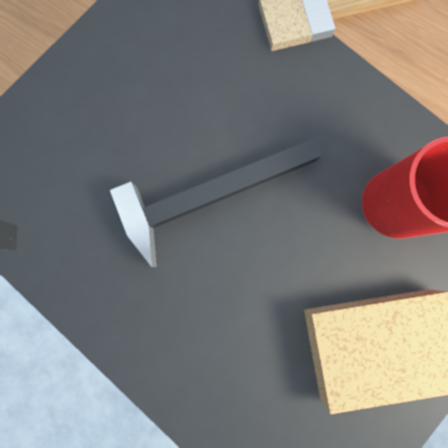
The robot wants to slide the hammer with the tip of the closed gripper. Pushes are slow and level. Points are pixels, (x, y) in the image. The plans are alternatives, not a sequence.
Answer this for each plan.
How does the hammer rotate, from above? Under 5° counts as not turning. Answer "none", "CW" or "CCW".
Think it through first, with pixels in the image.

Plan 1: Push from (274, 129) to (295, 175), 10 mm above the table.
Center of mass: (148, 214)
Looking along the push, its line passes 158 mm left of the center of mass.
Pushing on the left turns it clockwise.
Answer: CW

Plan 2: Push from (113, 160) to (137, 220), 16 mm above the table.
Center of mass: (148, 214)
Looking along the push, its line passes 12 mm right of the center of mass.
Pushing on the right turns it counterclockwise.
Answer: CCW
